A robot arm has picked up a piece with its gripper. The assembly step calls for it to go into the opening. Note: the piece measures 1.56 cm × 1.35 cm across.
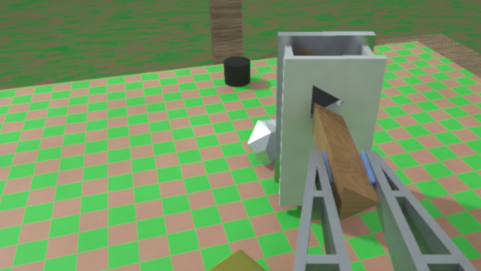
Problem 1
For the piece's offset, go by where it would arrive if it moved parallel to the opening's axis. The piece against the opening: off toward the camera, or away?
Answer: away

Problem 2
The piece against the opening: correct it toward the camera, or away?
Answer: toward the camera

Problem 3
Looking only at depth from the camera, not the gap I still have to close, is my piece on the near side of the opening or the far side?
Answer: It's on the far side.

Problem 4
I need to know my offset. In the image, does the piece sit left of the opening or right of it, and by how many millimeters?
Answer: Left of it, 1.6 mm

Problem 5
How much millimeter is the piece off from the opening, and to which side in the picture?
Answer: 1.6 mm to the left

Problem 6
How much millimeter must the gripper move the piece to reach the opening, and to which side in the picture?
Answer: 1.6 mm to the right

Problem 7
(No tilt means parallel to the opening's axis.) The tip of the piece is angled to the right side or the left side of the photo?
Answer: It is angled to the left side.

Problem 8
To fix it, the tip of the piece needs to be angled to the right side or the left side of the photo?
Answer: It needs to be angled to the right side.
